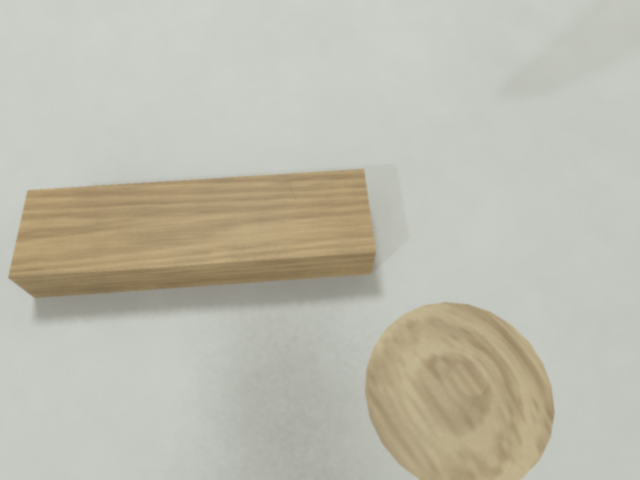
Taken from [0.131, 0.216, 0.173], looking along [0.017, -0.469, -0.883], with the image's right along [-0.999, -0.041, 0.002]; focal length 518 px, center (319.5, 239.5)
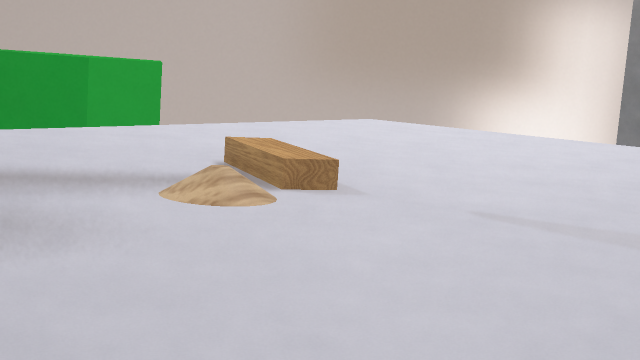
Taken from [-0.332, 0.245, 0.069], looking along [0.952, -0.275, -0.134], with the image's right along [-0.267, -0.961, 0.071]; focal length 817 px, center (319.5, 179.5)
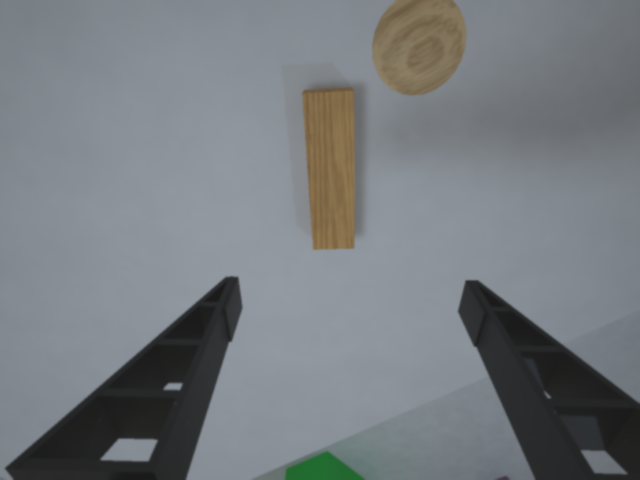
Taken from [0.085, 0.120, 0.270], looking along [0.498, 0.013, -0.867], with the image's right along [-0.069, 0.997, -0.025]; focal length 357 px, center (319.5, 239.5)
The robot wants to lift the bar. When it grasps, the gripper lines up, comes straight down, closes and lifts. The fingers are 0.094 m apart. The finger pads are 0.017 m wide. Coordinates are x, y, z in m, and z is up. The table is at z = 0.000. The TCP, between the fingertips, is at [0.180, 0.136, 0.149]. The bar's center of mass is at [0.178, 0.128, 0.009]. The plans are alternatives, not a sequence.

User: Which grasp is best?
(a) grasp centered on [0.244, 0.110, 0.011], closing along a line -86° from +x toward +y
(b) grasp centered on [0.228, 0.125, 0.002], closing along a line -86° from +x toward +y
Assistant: (b)

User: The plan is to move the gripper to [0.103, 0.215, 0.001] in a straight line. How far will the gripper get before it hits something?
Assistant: About 0.179 m

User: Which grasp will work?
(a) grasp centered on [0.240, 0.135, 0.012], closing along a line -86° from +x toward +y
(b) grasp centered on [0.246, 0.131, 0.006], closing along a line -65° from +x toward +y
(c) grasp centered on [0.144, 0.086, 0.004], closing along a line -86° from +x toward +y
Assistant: (a)

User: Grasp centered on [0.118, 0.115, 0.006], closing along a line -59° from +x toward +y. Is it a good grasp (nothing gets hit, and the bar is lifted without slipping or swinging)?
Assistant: No.
